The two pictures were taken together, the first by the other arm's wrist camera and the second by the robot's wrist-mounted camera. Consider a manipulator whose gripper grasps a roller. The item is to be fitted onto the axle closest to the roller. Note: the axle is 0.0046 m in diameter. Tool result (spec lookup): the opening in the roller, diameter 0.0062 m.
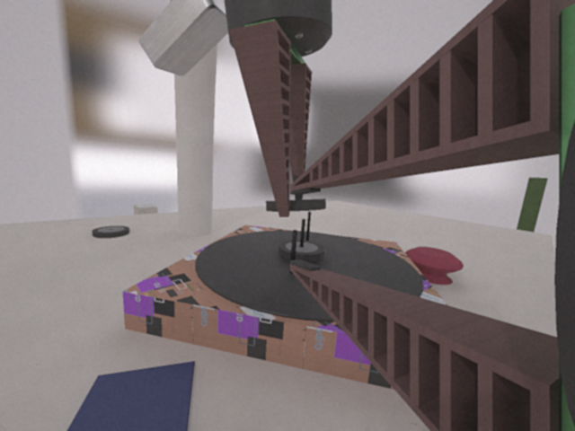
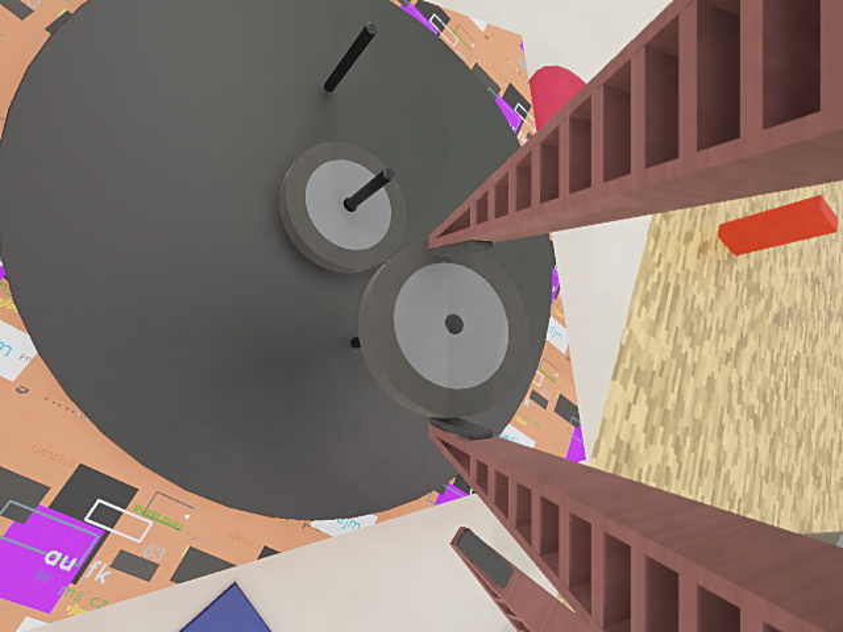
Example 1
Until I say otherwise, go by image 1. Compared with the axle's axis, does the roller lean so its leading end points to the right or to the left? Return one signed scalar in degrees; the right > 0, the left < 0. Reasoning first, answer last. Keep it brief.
Leading end at [295, 210]
10 mm back along its center line: [295, 198]
If it were straight, that would be at [296, 198]
The difference has a component of 1.2 px to the left
At about 1.13 px/mm, that's 1.2 / 1.13 = 1.1 mm
Its rear end leans asin(1.1 / 10) = 6° that way, so its leading end points to the right
=> +6

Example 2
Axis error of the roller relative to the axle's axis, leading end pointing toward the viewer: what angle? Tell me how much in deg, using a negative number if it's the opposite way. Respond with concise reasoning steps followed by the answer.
If it were straight, the roller would be seen about 81° from end-on
It's seen about 88° from end-on
Its rear end leans 88 - 81 = 7° away from the viewer, so its leading end points toward the viewer
=> +7

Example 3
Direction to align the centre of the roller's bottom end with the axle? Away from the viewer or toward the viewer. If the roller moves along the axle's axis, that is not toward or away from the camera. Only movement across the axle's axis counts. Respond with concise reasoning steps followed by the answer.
Image 1: leading end at [295, 210], axle at [295, 229]
Image 2: leading end at [440, 330], axle at [408, 329]
Let g be the gap along the axis, d the offset away from image 1's camera, and s the offset to the right in image 1
s ≈ -0.5 mm
In image 1 it looks 17.6 mm out along the axis: 0.97 g + 0.24 d = 17.6
In image 2 it looks 2.6 mm across the axis (down is positive): -1.0 d - 0.02 s = 2.6
Solving: g = 18.8 mm, d = -2.6 mm
=> Away
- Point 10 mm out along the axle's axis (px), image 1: [295, 219]
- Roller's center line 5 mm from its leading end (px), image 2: [447, 327]
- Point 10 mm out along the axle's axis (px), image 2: [423, 325]
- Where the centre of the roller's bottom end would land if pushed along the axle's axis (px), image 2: [408, 337]
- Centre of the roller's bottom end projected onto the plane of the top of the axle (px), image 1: [294, 230]

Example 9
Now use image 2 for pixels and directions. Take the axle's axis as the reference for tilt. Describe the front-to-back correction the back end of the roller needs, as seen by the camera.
Leaning away from the camera
